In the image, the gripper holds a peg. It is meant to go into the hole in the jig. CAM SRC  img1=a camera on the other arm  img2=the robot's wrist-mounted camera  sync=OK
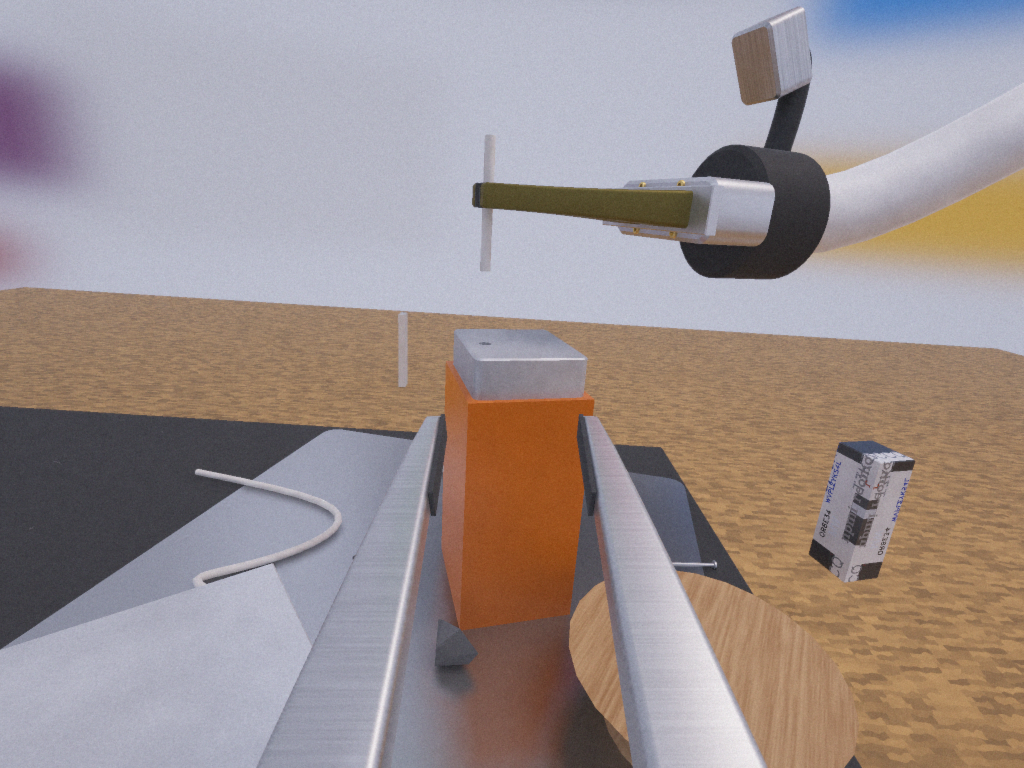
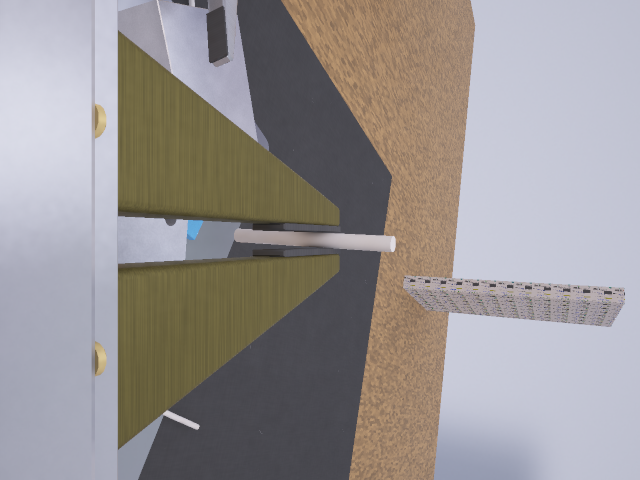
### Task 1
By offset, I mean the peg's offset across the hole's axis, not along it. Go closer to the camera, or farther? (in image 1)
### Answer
Closer.

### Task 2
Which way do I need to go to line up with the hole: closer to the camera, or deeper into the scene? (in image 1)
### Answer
Closer to the camera.

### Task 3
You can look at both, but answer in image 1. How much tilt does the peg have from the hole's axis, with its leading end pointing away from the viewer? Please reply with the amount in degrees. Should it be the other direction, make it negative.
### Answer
-2

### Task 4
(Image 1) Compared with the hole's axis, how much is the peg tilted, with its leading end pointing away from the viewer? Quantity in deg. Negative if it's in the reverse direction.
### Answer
-2

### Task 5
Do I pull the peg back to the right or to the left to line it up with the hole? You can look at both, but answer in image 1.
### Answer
right

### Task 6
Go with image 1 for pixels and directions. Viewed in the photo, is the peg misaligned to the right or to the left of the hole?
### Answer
Left

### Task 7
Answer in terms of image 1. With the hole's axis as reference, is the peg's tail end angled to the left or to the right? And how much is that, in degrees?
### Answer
0°
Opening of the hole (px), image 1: x=485, y=343
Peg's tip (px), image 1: x=485, y=271
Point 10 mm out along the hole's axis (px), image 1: x=486, y=323
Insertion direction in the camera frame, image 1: [-0.06, 0.95, 0.30]
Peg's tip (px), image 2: x=238, y=235
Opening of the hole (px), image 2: x=170, y=218
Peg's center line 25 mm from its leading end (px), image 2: x=296, y=238
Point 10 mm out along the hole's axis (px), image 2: x=189, y=218
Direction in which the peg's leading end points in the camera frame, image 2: [-0.88, -0.05, 0.46]
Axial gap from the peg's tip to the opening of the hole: 34.3 mm
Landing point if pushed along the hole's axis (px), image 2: x=170, y=234
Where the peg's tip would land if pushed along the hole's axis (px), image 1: x=482, y=340

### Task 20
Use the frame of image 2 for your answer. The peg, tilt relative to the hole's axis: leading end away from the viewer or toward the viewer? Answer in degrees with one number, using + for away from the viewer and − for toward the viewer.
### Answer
0

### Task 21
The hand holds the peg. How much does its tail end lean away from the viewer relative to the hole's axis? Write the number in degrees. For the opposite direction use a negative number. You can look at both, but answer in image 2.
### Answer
0

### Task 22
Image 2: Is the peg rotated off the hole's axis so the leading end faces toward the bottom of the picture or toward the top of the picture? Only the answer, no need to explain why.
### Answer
Up
